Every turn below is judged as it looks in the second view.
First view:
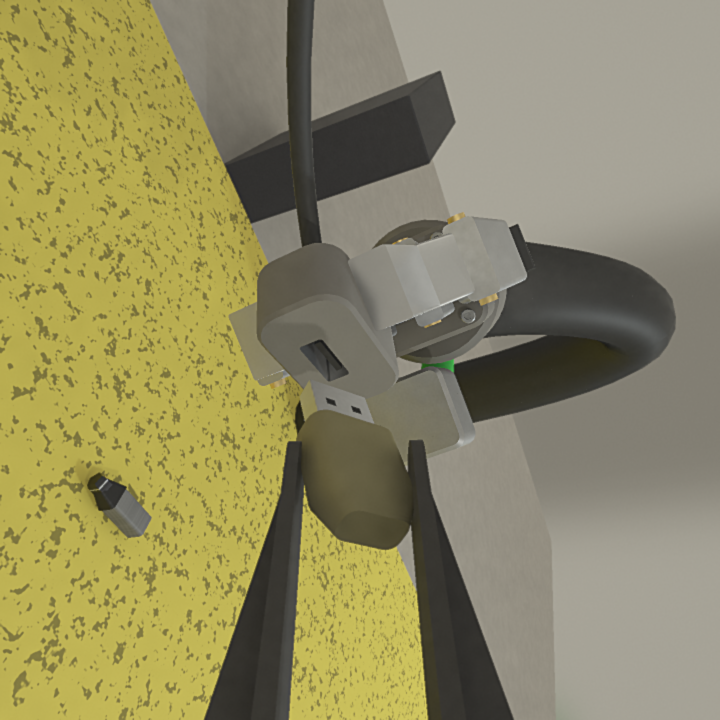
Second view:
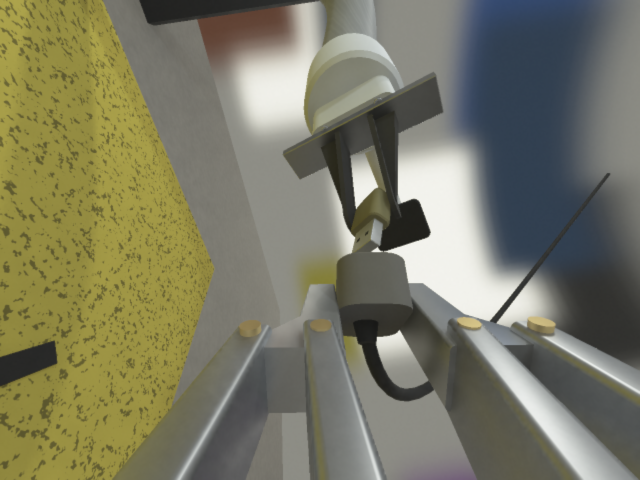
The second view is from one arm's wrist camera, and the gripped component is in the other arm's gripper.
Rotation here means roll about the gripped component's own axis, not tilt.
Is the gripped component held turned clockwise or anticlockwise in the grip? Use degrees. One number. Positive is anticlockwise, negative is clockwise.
30
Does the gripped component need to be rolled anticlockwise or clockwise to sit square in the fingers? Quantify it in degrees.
Clockwise, 30 degrees
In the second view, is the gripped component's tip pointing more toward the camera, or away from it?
Toward
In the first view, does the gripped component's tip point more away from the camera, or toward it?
Away
